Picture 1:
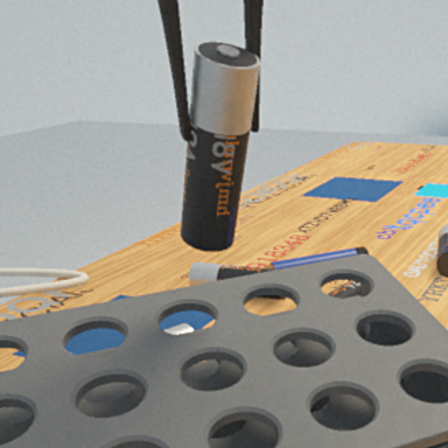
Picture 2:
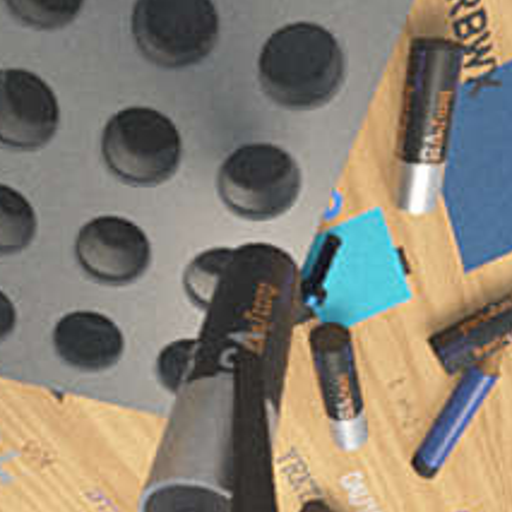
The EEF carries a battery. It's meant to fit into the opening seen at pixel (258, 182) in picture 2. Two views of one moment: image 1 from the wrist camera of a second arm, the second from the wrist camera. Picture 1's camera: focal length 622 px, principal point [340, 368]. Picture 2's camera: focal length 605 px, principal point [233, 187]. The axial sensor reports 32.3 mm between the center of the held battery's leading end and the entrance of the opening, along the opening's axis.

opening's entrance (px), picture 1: [186, 316]
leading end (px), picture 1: [207, 237]
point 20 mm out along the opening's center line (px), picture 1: [181, 274]
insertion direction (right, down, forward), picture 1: [-0.05, 0.78, 0.63]
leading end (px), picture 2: [261, 275]
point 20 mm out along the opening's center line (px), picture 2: [261, 210]
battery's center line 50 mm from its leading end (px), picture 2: [222, 426]
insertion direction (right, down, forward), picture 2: [0.00, -0.39, 0.92]
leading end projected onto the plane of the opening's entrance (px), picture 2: [257, 221]
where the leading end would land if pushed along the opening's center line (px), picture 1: [213, 305]
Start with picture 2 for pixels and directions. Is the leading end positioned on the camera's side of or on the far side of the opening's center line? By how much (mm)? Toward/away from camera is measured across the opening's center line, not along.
far side, 13.1 mm
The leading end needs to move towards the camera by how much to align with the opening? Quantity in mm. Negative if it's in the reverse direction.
+13.1
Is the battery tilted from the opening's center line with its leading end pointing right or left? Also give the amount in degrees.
right, 11°
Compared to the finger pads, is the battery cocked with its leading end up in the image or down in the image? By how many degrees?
up, 7°
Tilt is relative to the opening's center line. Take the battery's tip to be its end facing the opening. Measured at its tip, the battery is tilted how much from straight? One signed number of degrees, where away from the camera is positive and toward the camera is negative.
-4°
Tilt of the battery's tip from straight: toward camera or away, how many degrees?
Toward, 4°
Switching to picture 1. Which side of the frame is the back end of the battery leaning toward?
Right
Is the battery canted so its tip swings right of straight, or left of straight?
Left
